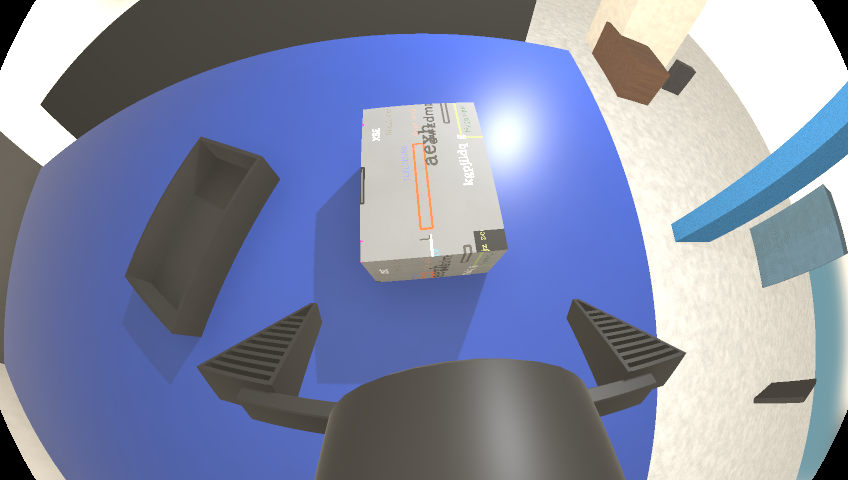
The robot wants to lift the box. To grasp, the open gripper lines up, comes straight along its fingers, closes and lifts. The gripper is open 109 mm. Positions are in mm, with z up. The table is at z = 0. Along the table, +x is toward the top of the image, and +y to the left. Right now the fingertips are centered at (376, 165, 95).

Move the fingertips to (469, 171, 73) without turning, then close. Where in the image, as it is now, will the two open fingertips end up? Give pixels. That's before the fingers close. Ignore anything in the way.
(341, 160) and (518, 160)

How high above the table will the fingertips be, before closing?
73 mm

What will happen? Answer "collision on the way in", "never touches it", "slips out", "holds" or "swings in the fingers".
never touches it

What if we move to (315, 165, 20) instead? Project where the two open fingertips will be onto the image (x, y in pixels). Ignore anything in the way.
(357, 410) and (519, 406)

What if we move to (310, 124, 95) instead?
(416, 468) and (637, 427)

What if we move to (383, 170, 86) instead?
(316, 299) and (549, 297)
